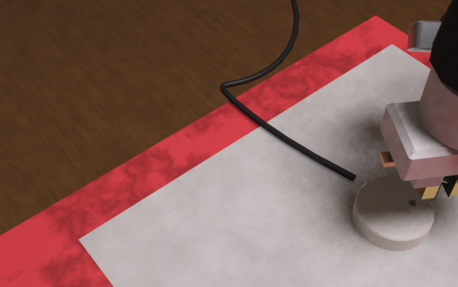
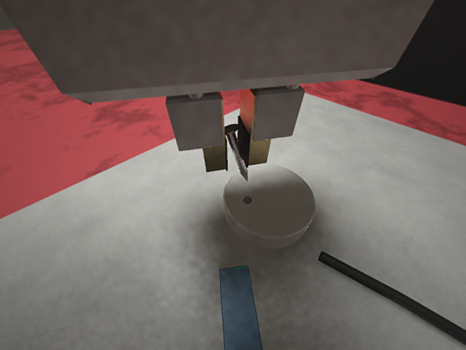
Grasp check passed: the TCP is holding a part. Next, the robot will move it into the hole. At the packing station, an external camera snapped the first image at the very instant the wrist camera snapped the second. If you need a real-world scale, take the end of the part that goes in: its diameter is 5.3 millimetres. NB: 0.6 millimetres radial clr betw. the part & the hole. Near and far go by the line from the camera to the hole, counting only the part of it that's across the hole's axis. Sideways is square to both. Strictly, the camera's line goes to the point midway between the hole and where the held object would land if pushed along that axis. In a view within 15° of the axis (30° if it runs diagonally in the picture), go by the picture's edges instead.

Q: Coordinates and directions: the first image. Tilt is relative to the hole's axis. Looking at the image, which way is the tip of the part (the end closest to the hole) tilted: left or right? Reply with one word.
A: left

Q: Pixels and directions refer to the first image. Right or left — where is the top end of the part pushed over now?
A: It is pushed over to the right.

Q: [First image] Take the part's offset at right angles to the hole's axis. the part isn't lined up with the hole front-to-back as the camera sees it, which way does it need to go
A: back, away from the camera

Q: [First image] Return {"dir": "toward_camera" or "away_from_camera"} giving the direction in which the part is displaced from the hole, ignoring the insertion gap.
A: {"dir": "toward_camera"}

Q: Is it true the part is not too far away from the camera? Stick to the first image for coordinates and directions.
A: Yes

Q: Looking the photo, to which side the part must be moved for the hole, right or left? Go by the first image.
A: Left
